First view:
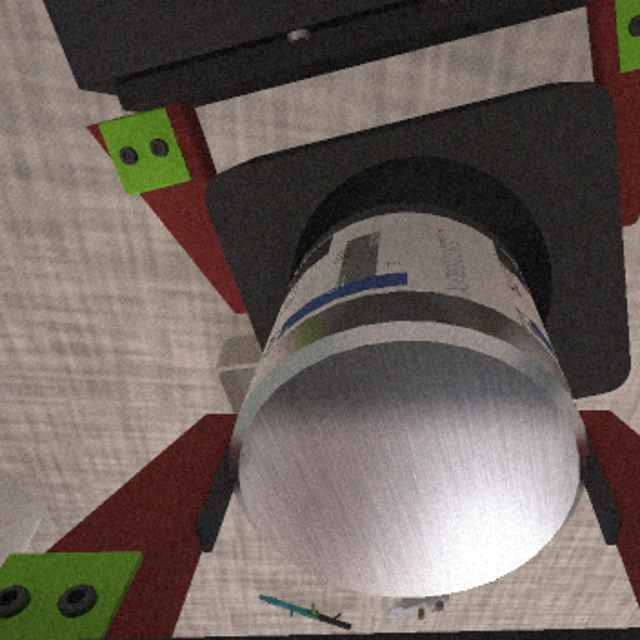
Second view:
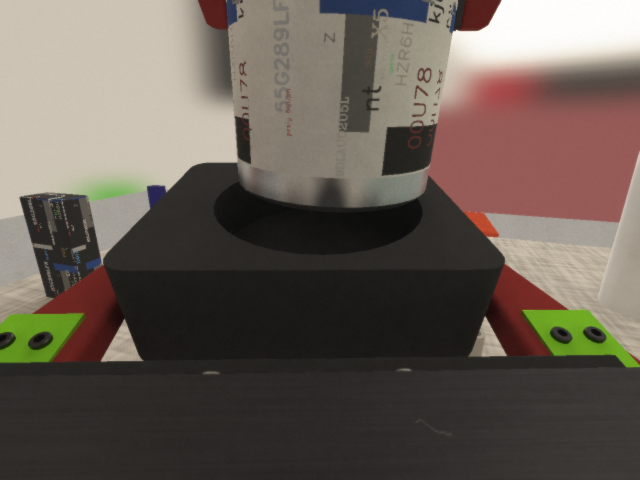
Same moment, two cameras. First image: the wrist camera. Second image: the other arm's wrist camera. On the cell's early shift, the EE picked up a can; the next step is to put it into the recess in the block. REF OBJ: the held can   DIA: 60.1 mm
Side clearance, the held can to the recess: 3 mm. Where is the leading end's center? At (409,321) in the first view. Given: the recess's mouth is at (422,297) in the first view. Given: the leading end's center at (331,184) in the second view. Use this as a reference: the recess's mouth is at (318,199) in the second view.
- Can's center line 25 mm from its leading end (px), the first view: (409,373)
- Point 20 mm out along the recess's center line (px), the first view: (423,325)
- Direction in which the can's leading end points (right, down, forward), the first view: [-0.03, -0.57, 0.82]
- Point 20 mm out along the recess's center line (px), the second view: (319,137)
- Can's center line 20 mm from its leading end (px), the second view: (334,120)
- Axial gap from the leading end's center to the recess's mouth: 3.6 mm
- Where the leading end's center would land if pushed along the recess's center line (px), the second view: (331,194)
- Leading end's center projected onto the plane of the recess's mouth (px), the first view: (409,316)
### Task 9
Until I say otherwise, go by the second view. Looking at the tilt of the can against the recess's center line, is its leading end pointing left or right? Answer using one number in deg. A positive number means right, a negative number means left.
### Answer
-1
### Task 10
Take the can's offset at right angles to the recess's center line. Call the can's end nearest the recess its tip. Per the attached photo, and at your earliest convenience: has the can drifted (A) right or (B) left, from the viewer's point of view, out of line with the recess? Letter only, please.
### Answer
A
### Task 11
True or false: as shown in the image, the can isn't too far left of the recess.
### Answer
True
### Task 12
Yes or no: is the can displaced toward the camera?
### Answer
No
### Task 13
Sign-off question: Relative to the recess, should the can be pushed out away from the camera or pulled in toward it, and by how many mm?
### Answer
In toward the camera, 4.6 mm
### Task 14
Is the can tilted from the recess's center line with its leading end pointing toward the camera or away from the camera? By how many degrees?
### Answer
Toward, 6 degrees
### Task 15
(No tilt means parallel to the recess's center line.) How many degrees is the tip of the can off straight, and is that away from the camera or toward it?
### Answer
6°, toward the camera
